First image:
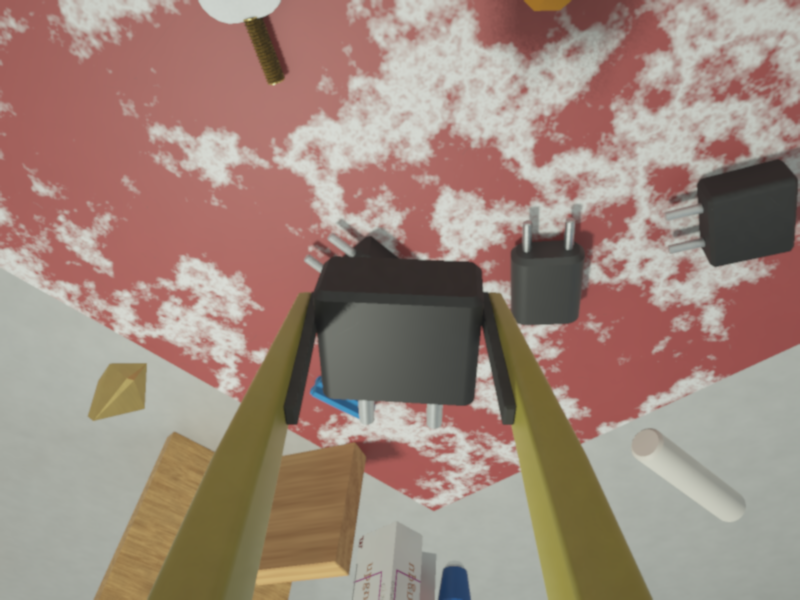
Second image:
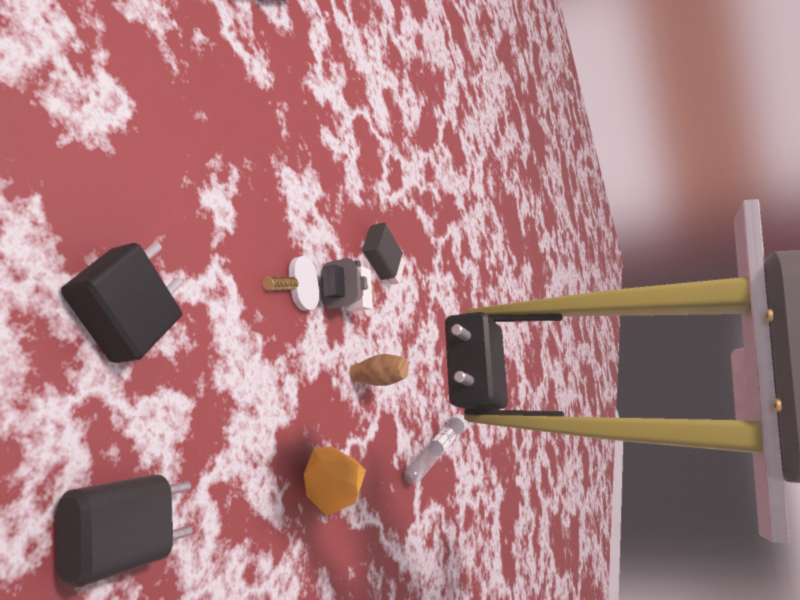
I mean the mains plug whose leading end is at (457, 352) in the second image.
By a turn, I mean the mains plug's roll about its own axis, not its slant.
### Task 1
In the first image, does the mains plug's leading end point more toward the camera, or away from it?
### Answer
away
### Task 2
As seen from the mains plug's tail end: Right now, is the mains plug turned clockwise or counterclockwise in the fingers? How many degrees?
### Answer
clockwise, 5°
